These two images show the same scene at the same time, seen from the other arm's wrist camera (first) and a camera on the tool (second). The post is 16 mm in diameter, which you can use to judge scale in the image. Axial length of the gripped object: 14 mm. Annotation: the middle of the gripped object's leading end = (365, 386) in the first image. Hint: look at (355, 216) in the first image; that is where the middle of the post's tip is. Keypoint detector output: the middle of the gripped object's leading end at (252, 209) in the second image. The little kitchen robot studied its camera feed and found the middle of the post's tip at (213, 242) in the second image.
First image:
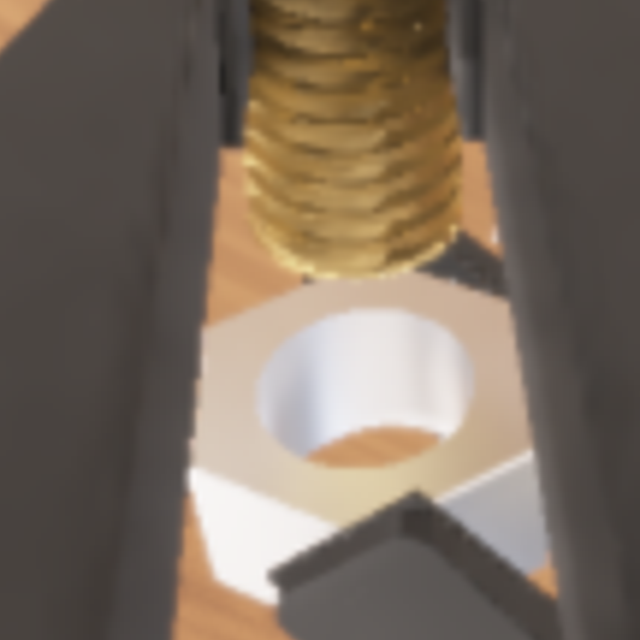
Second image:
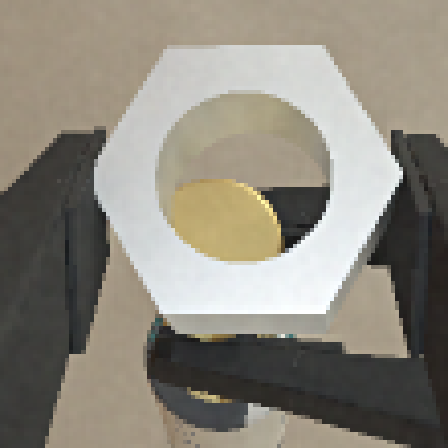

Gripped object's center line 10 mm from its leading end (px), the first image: (379, 471)
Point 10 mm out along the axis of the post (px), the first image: (359, 318)
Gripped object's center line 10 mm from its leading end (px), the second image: (245, 185)
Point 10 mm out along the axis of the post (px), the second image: (211, 214)
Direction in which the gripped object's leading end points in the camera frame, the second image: [0.06, 0.32, 0.94]
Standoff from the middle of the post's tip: 13 mm
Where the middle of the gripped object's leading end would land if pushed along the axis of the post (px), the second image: (251, 247)
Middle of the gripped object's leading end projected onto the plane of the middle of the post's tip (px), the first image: (361, 253)
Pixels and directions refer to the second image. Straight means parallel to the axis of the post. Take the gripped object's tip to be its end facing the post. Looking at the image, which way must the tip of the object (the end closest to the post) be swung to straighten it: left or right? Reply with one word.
left
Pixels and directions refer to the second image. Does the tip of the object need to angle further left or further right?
Further left
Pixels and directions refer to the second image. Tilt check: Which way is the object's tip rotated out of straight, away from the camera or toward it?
The tip is rotated 5° away from the camera.
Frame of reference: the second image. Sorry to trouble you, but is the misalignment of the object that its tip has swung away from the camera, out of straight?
Yes
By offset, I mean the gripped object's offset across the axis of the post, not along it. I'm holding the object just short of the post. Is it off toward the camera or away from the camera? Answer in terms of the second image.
It's off toward the camera.
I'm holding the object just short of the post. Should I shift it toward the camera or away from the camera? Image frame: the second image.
I should shift it away from the camera.
